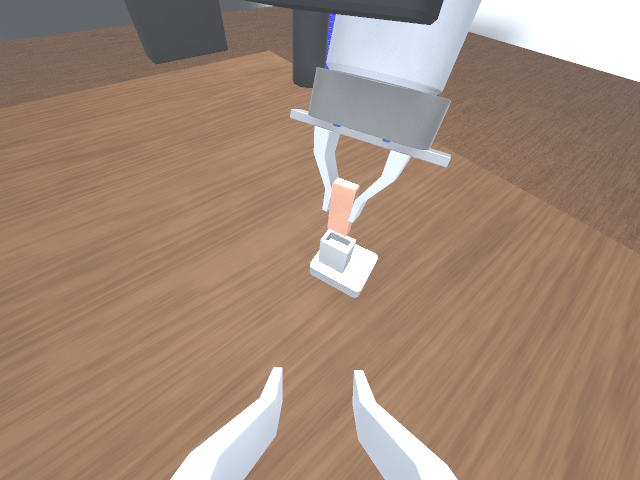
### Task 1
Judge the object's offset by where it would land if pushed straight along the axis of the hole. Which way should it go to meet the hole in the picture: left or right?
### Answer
Right

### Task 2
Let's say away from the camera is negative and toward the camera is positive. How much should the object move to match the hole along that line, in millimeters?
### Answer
-4.3 mm
